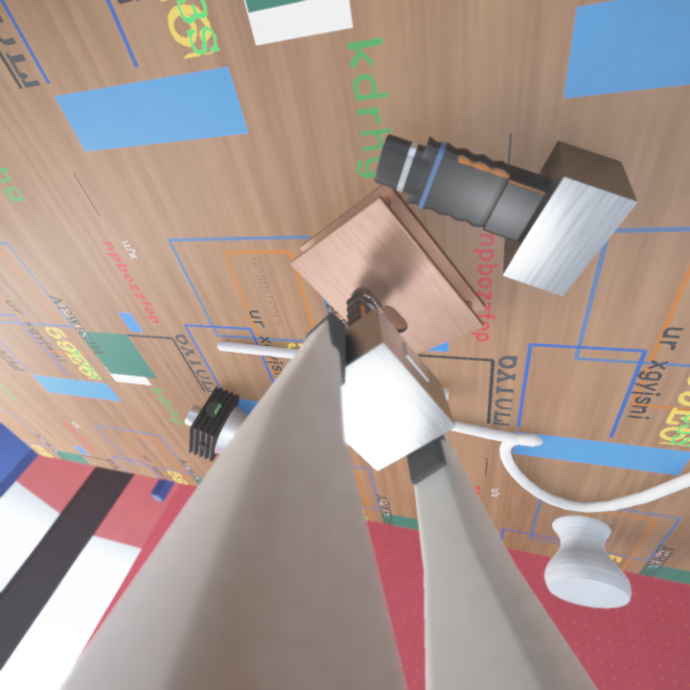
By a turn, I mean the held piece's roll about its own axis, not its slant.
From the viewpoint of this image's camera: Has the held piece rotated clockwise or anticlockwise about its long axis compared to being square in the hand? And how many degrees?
clockwise, 6 degrees
